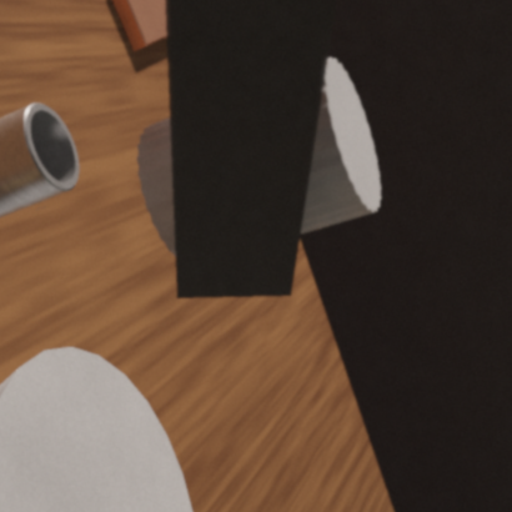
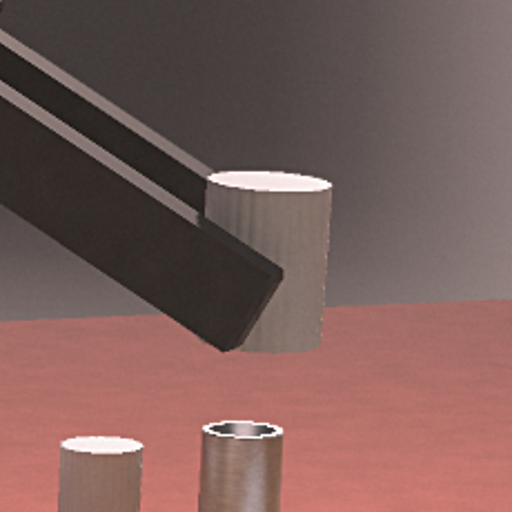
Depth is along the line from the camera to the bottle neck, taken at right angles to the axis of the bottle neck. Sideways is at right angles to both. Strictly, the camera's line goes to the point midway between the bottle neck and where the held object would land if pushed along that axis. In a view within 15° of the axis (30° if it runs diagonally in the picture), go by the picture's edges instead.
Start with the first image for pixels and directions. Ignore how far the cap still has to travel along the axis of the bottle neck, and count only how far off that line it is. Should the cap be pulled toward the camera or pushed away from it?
pushed
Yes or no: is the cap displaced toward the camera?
Yes
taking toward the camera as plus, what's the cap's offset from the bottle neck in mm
+4.7 mm
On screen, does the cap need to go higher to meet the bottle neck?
Yes
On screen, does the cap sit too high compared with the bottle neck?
No
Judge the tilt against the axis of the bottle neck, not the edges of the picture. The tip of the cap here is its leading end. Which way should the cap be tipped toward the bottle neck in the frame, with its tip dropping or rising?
dropping
